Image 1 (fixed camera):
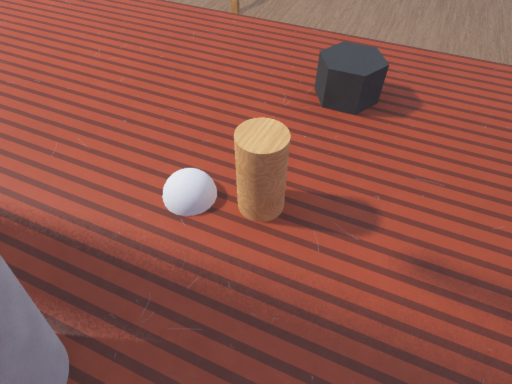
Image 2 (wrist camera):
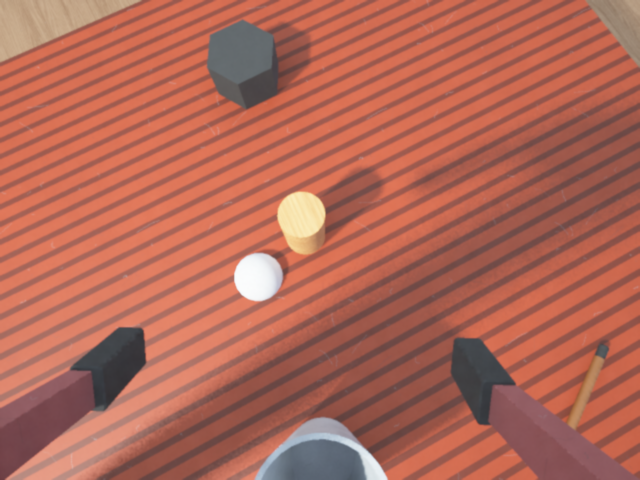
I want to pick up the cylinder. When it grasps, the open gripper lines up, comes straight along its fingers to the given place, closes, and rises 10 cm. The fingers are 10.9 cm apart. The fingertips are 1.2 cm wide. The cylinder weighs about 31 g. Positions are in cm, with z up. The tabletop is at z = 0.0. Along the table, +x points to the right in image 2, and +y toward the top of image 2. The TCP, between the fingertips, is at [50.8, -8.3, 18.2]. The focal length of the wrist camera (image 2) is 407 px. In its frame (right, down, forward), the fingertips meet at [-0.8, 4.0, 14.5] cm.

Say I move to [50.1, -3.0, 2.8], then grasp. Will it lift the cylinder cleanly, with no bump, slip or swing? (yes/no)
no

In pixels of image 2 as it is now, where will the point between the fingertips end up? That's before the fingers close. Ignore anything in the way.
[303, 268]

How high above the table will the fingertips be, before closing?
2.8 cm

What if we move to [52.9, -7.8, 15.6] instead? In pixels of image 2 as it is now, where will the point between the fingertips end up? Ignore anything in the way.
[352, 334]

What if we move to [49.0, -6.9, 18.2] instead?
[248, 311]
